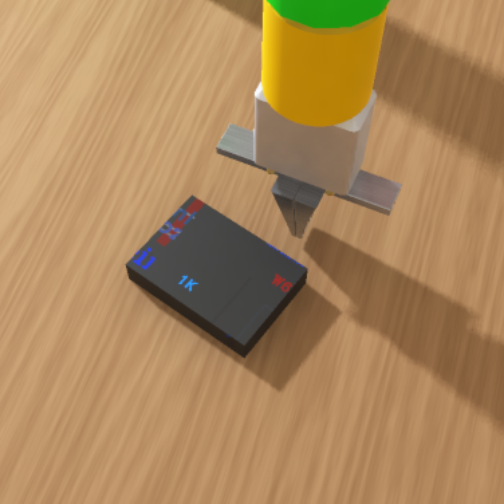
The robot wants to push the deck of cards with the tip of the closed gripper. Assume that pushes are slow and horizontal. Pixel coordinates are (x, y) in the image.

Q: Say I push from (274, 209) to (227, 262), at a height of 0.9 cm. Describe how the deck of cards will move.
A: It slides along with almost no turn.
